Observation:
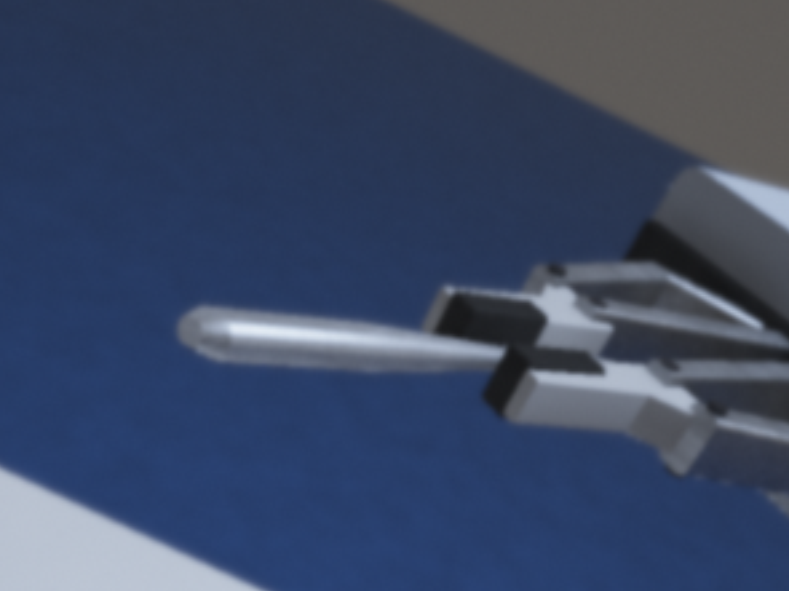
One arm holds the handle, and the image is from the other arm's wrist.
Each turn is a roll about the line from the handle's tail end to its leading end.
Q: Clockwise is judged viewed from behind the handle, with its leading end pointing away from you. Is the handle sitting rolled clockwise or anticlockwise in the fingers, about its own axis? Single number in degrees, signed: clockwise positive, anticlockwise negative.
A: 19
